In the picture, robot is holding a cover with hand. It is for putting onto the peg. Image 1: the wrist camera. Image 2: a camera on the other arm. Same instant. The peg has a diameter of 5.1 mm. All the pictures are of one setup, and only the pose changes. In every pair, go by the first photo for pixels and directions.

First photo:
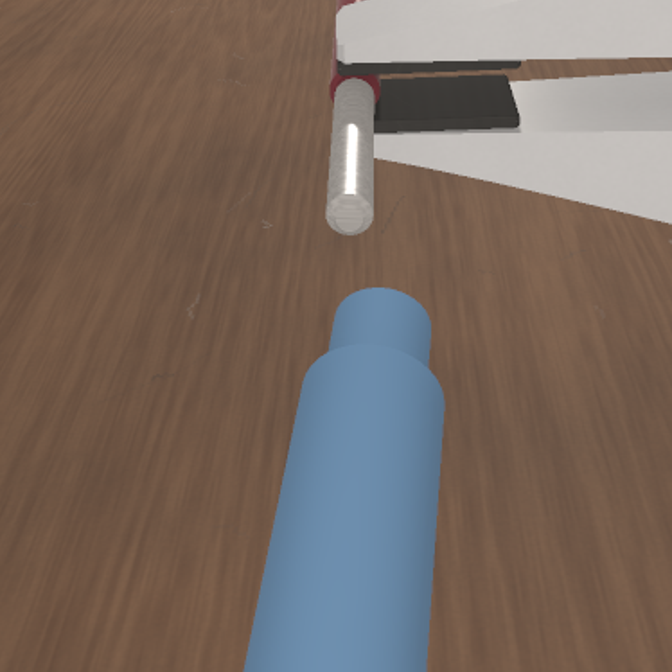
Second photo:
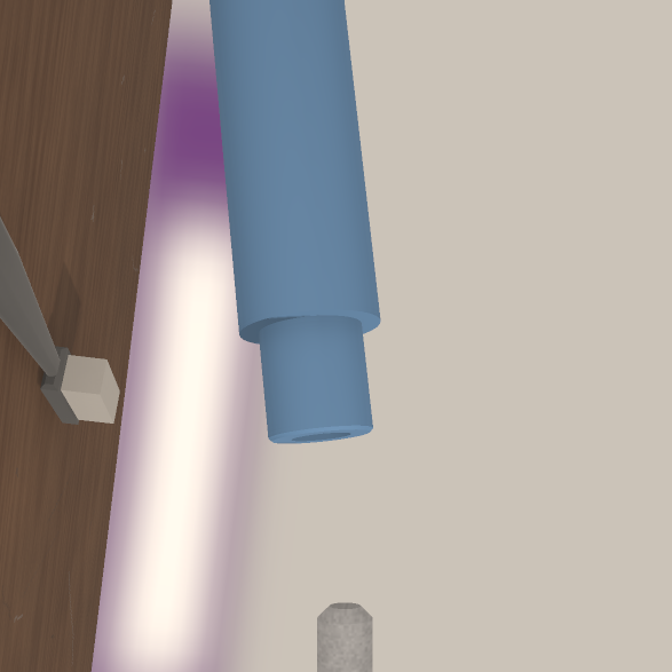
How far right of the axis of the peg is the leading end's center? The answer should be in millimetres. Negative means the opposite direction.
+4
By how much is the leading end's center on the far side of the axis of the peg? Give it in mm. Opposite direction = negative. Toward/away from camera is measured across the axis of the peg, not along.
+2
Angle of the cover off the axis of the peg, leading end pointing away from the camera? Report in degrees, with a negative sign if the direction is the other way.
-6
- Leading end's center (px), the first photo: [382, 323]

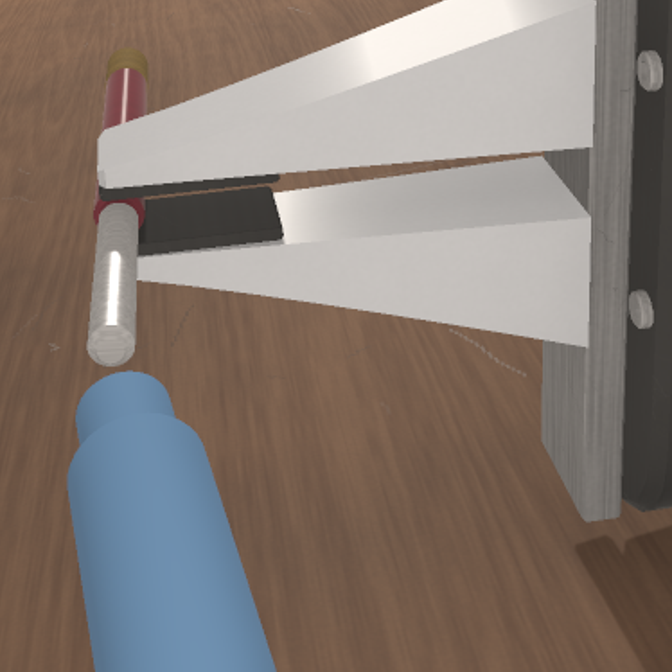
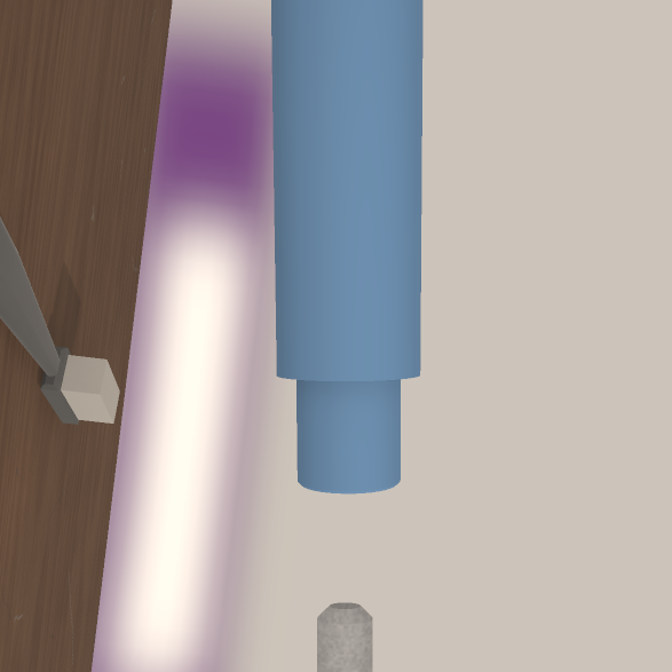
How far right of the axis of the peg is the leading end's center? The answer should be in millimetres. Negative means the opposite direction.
+2
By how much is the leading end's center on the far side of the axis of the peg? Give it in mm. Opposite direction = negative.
-1
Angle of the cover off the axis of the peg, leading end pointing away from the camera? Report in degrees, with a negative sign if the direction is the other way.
+1
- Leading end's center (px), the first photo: [123, 411]

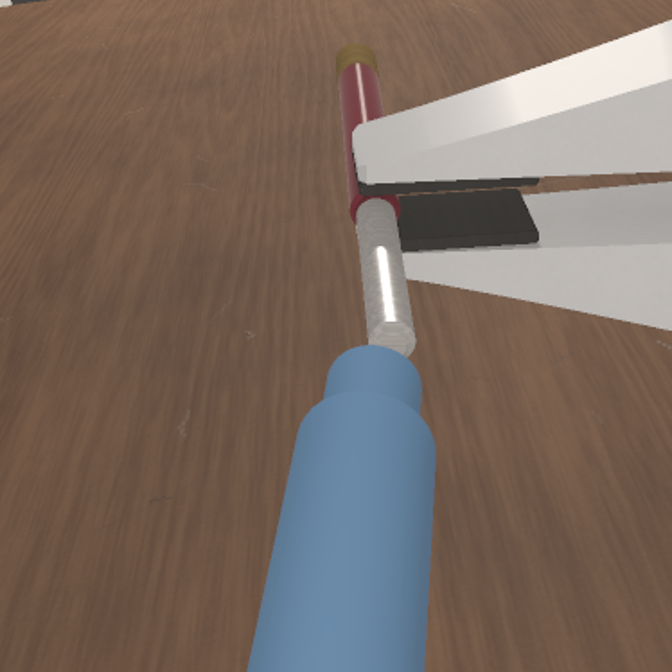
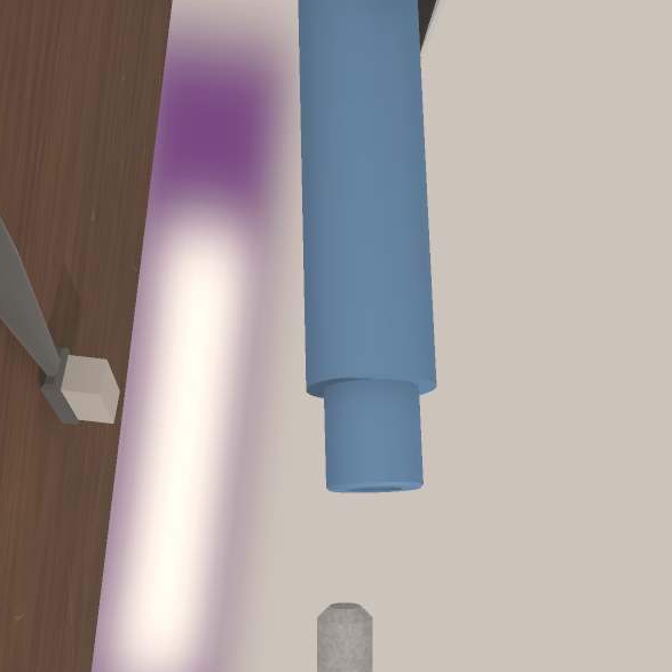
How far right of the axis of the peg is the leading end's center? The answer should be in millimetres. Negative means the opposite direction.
-2
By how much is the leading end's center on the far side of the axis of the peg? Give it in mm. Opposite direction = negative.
-3
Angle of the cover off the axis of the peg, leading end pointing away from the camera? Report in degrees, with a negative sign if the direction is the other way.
-1
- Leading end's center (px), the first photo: [374, 383]
